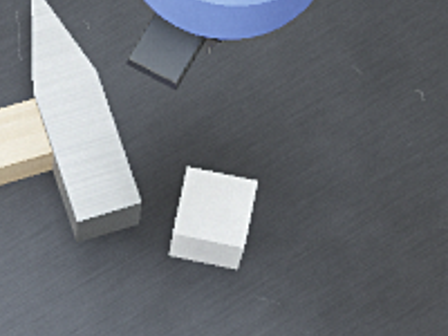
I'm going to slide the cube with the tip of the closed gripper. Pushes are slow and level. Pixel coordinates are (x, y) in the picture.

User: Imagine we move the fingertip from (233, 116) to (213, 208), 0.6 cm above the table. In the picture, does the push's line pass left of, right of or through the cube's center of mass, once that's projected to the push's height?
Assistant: Through it

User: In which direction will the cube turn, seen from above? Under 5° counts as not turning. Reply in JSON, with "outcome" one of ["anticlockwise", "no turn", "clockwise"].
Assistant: {"outcome": "no turn"}
